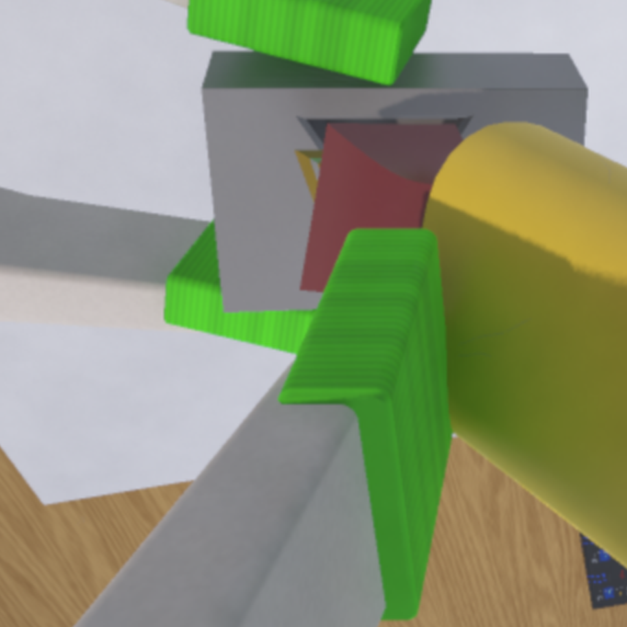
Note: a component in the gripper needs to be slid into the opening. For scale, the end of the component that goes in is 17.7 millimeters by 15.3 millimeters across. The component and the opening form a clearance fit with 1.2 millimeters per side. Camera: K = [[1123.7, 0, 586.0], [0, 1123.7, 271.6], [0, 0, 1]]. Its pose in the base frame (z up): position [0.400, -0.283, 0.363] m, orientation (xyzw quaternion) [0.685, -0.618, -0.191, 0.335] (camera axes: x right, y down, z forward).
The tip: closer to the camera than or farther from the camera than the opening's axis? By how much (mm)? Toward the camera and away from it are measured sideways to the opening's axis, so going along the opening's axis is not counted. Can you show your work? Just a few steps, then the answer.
Tip at (331, 175), opening at (386, 162)
Gap along the axis ≈ 8.1 mm
Pushed straight in, it lands at (331, 151)
Its miss has a component of 11.3 px closer to the camera
Scale that way ≈ 6.55 px/mm
Offset = 11.3 / 6.55 = 1.7 mm
=> 1.7 mm closer

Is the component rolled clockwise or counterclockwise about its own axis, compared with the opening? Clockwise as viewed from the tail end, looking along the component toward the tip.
clockwise

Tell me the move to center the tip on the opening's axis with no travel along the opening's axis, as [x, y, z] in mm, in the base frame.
[-1.2, -7.6, 0.3]

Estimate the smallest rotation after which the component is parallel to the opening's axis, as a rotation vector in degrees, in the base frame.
[-32, -1, 9]

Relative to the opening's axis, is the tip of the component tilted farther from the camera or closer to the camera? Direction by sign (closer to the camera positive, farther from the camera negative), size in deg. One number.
1

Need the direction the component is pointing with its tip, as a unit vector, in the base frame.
[-0.23, 0.55, -0.80]

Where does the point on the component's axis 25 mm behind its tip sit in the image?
(447, 247)

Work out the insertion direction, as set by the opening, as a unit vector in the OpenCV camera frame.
[-0.19, -0.48, 0.85]

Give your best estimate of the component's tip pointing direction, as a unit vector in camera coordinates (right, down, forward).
[-0.70, -0.40, 0.60]

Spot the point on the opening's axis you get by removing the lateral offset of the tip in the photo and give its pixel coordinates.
(389, 185)

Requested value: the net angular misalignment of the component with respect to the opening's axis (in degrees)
33
